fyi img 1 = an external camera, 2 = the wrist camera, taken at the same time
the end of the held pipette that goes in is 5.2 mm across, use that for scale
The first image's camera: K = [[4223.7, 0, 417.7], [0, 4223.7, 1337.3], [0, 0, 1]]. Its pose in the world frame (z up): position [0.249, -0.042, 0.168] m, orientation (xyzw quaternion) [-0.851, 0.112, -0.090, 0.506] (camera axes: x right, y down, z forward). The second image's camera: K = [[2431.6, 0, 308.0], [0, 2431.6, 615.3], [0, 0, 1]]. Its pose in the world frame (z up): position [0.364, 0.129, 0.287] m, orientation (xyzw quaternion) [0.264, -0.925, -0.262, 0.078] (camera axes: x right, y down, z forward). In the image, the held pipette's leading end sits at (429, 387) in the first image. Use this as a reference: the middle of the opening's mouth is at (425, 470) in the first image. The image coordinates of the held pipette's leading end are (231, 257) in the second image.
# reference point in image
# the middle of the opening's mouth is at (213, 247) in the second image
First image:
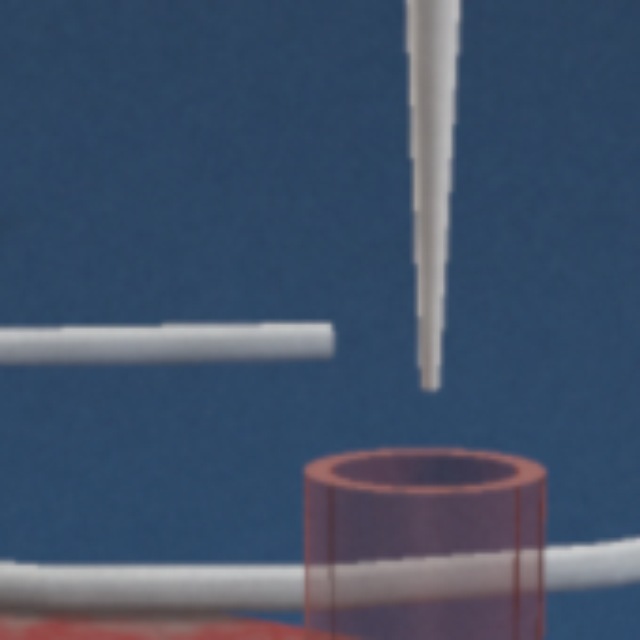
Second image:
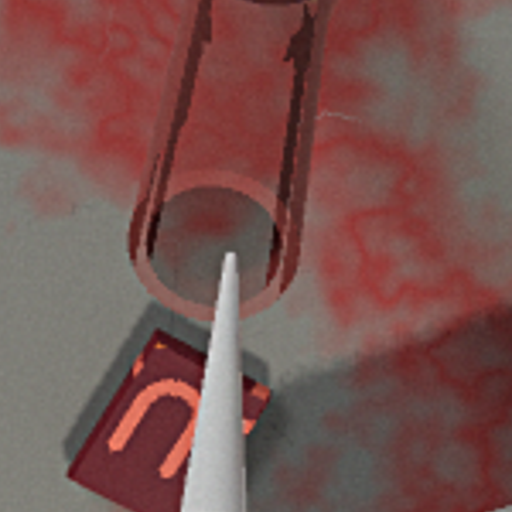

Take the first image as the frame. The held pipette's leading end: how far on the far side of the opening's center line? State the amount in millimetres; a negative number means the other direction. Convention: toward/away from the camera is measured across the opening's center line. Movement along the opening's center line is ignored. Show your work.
The first image: tip at (429, 387), opening at (425, 470)
The second image: tip at (231, 257), opening at (213, 247)
Let g be the gap along the axis, d the offset away from the first image's camera, and s the offset to the right in the first image
s ≈ 0.3 mm
In the first image it looks 5.0 mm out along the axis: 0.98 g + 0.18 d = 5.0
In the second image it looks 1.6 mm across the axis (right is positive): -0.62 d - 0.79 s = 1.6
Solving: g = 5.6 mm, d = -3.0 mm
Final answer: -3.0
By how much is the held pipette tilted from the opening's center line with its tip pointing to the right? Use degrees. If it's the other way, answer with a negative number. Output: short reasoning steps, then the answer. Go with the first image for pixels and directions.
Tip at (429, 387)
20 mm back along its center line: (432, 49)
If it were straight, that would be at (432, 46)
The difference has a component of 1.0 px to the right
At about 16.89 px/mm, that's 1.0 / 16.89 = 0.1 mm
Its back end leans asin(0.1 / 20) = 0° that way
Final answer: 0
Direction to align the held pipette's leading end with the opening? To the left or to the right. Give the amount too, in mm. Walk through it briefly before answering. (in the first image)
Tip at (429, 387), opening at (425, 470)
Gap along the axis ≈ 5.6 mm
Pushed straight in, it lands at (429, 478)
Its miss has a component of 4.1 px to the right
Scale that way ≈ 16.14 px/mm
Offset = 4.1 / 16.14 = 0.3 mm
Final answer: 0.3 mm left
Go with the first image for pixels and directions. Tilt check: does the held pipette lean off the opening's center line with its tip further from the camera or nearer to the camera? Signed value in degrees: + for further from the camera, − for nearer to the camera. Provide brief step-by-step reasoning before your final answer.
If it were straight, the held pipette would be seen about 81° from end-on
It's seen about 77° from end-on
Its back end leans 81 - 77 = 4° nearer to the camera, so its tip points further from the camera
Final answer: 4
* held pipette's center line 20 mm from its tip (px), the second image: (223, 372)
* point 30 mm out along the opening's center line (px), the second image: (179, 436)
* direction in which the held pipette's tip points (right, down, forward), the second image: [0.00, -0.57, 0.82]
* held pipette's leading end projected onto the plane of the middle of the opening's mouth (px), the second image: (236, 225)
